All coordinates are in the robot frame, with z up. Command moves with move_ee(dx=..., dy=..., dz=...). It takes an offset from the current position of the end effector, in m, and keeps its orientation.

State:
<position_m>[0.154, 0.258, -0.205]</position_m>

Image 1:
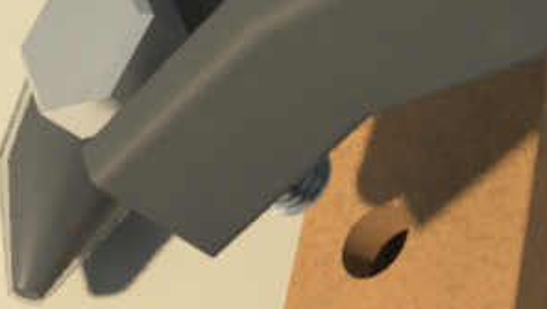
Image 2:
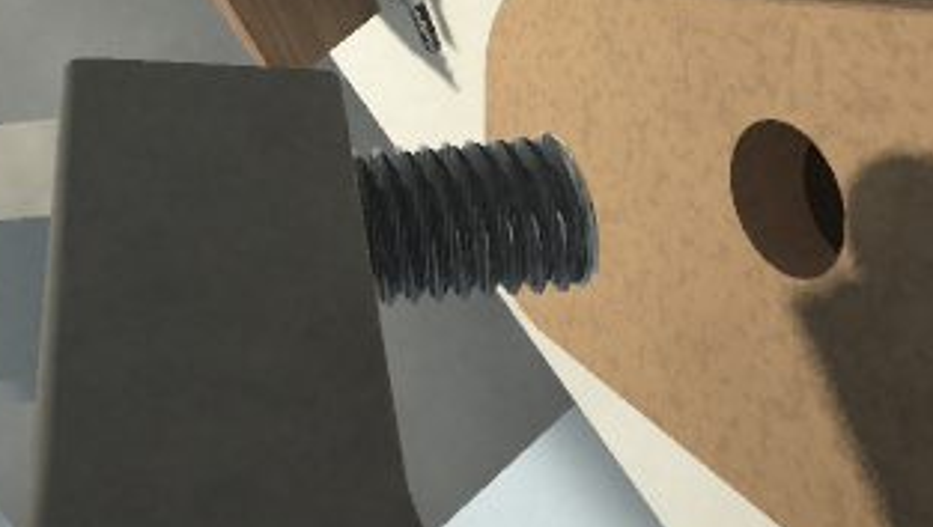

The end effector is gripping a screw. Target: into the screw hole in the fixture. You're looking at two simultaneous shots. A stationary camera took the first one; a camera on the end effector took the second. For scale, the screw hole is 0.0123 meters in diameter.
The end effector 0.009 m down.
move_ee(dx=0.000, dy=0.000, dz=-0.009)
